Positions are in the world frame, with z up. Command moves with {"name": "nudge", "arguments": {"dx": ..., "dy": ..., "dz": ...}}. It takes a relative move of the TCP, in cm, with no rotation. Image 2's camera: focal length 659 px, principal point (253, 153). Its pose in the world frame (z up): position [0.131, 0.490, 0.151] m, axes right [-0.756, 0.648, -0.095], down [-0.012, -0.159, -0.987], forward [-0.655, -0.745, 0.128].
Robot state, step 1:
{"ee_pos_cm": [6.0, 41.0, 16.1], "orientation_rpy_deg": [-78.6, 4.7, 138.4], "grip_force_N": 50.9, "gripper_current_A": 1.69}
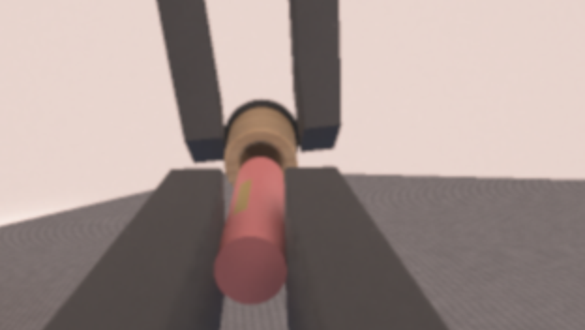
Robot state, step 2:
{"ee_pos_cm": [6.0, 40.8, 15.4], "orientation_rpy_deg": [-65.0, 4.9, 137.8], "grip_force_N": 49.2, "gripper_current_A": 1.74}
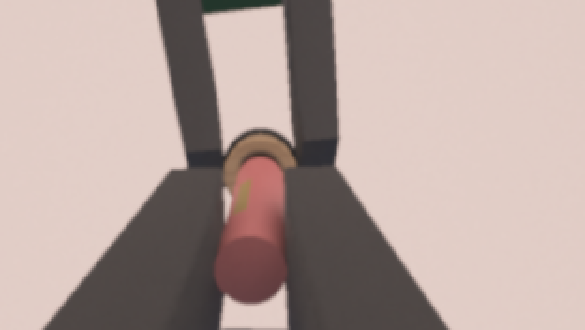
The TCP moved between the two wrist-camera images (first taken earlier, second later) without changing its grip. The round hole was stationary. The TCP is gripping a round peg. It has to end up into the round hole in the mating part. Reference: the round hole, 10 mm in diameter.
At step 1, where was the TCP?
[6.0, 41.0, 16.1]
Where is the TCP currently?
[6.0, 40.8, 15.4]
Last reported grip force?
49.2 N
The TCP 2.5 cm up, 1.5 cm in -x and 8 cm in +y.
{"name": "nudge", "arguments": {"dx": -1.5, "dy": 8.0, "dz": 2.5}}
